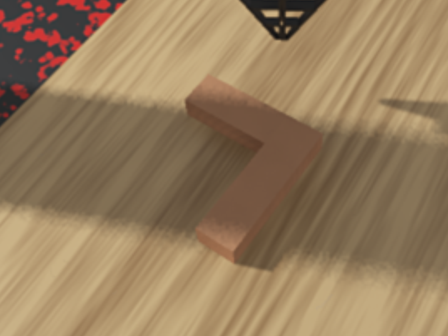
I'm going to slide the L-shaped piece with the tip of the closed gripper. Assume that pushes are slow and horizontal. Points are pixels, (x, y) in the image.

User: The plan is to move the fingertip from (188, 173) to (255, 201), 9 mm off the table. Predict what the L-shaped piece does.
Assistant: It slides, and turns counterclockwise by about 20° (seen from above).

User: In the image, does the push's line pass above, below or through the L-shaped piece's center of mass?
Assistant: Below it

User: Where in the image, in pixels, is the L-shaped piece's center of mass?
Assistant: (251, 156)
